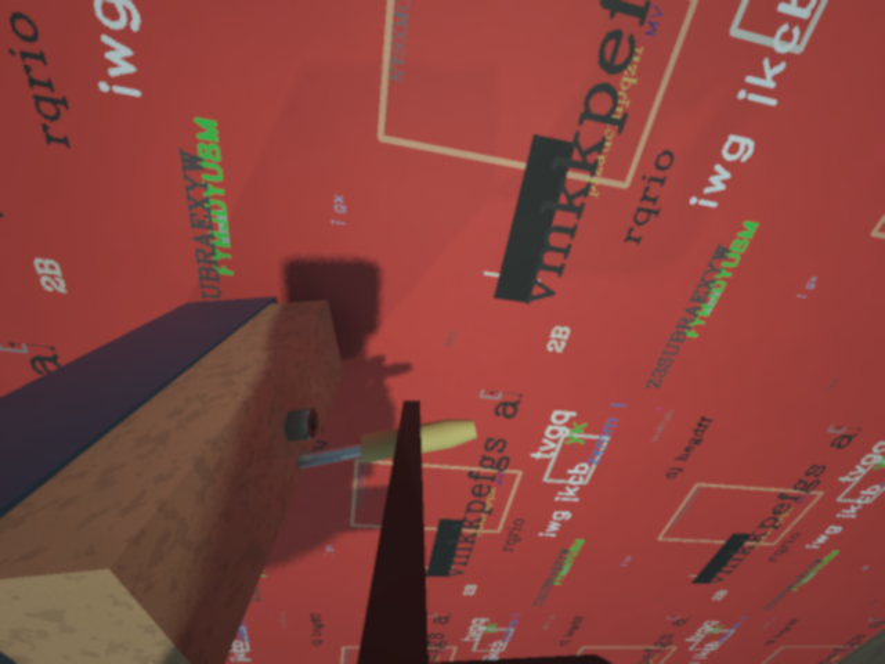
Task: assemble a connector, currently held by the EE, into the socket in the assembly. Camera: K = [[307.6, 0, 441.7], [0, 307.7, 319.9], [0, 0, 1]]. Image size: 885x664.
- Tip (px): (300, 460)
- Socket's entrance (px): (312, 423)
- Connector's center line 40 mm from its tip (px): (444, 433)
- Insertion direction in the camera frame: [-1.00, 0.07, -0.03]
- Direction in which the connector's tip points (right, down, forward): [-0.98, 0.19, 0.01]
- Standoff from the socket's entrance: 3.2 mm
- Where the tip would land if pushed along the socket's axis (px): (288, 461)
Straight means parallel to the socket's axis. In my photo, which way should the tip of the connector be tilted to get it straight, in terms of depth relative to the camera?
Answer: Toward the camera
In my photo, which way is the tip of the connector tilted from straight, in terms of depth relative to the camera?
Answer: Away from the camera
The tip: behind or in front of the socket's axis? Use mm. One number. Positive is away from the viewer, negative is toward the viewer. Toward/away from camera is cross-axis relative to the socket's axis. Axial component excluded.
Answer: -15.5
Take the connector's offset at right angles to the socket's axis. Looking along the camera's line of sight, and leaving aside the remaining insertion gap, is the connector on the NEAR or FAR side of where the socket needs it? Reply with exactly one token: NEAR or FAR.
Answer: NEAR
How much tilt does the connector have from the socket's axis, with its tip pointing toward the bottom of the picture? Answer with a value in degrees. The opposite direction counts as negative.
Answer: 5
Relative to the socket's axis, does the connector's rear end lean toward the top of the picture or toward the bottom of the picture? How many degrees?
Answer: Up, 5°
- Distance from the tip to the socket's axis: 18.5 mm
